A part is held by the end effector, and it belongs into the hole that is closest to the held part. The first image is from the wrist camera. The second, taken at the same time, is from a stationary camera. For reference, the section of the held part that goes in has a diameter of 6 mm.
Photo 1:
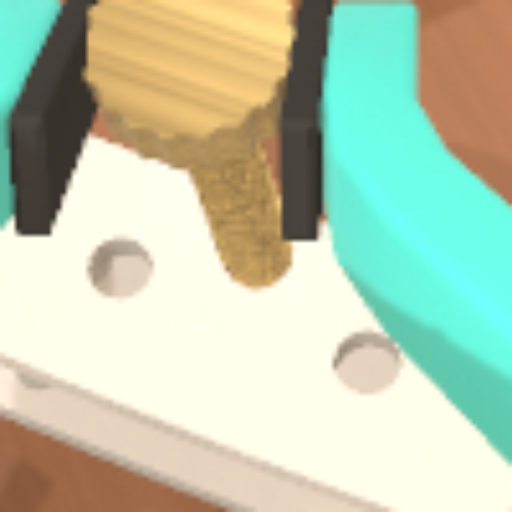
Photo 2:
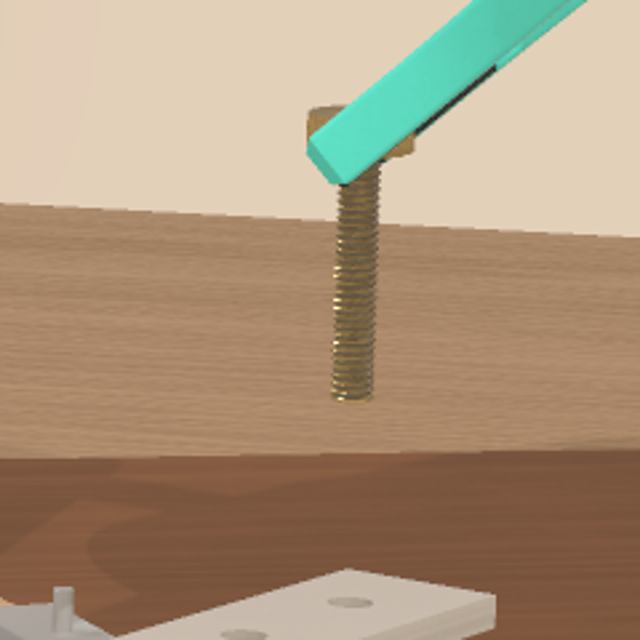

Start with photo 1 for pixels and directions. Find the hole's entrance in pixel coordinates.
(367, 362)

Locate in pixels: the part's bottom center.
(258, 256)

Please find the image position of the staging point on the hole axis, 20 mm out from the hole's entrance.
(360, 290)

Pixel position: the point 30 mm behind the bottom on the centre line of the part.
(206, 99)

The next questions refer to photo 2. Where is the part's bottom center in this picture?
(352, 399)

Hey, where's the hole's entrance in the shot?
(350, 602)

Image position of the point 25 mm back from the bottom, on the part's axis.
(358, 217)

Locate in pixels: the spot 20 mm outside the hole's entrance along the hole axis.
(356, 459)

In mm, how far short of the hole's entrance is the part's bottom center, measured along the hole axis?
29.7 mm

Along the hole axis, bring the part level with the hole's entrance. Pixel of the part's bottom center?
(343, 615)

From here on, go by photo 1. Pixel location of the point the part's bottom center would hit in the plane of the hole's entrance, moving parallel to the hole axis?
(282, 368)

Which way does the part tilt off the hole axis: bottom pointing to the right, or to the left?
Right

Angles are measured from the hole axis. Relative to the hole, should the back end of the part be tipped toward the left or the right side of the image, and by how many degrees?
Toward the right side, 2 degrees

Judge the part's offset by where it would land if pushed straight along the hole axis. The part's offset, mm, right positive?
-8.0 mm

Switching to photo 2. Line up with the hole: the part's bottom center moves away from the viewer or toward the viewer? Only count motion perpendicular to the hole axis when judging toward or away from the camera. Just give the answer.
Away

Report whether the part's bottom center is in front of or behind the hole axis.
In front

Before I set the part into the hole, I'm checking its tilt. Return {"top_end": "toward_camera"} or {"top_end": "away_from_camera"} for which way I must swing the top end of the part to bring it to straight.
{"top_end": "away_from_camera"}

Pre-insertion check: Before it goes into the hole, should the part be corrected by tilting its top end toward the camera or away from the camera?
Its top end should be tilted 2° away from the camera.
